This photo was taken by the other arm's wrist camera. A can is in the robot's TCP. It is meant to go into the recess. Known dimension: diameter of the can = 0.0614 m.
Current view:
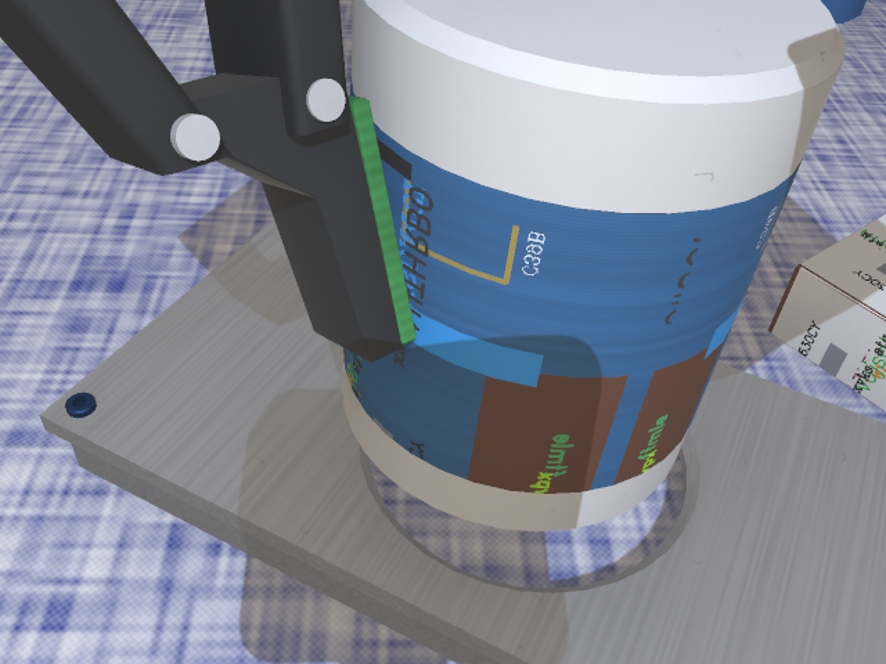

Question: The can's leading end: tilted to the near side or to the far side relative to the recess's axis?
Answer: near side
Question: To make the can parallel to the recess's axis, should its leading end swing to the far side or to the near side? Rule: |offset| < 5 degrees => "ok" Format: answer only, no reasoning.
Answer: ok
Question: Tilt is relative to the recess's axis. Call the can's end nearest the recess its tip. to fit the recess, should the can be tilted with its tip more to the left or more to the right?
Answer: right
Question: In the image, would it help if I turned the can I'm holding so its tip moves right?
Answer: Yes
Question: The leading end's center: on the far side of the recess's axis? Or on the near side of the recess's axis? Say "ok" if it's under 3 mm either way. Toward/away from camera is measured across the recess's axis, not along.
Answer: near side
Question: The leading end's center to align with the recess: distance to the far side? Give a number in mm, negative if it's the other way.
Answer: 4.9
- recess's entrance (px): [529, 439]
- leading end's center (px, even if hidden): [510, 398]
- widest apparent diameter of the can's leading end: 317 px
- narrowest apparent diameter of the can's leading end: 221 px
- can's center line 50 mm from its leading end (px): [562, 155]
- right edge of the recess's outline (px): [689, 471]
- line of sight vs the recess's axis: 41 degrees
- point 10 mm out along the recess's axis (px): [535, 405]
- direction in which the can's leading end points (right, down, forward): [-0.10, 0.76, 0.65]
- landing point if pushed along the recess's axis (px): [501, 453]
